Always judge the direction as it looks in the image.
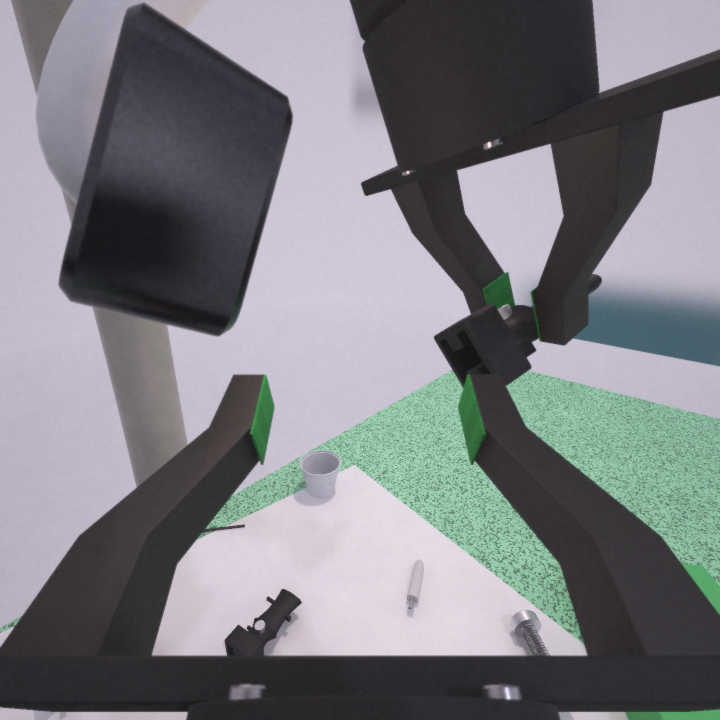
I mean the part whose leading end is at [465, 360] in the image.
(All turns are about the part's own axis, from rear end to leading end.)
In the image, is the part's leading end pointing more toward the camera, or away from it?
Toward
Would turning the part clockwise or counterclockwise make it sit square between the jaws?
Clockwise
